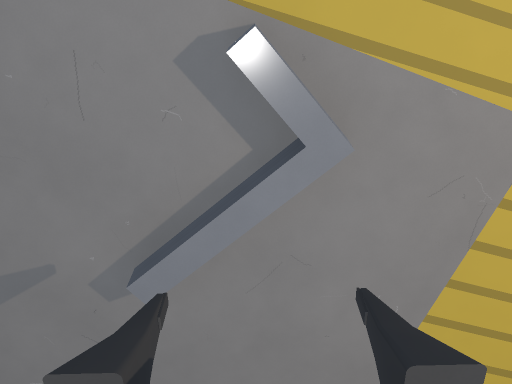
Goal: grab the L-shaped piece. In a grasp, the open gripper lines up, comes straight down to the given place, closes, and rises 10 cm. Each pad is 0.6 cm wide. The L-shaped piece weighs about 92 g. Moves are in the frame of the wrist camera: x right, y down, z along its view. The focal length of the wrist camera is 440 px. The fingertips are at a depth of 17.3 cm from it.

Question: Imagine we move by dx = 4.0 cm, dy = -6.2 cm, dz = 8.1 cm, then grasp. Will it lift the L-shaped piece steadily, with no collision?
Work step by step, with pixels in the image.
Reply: Open fingertips: [264, 156] and [392, 153]
Their height above the table: 1.6 cm
Way in: clear.
The fingers overlap it by 0.7 cm from their tips.
Width at the pads: 3.6 cm
Once gripped, the pads press on it about 20° from head-on.
Weight: about 92 g
Center of mass: [245, 181], 4.6 cm horizontally from the middle of where it's gripped
The pads can hold that.
Answer: Yes.

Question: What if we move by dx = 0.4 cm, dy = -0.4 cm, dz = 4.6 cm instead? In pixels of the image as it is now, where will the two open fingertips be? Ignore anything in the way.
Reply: [194, 267] and [343, 263]

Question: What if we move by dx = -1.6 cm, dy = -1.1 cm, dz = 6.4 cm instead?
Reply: [162, 248] and [299, 245]

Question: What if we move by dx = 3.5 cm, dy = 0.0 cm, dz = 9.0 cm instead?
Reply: [257, 261] and [380, 258]
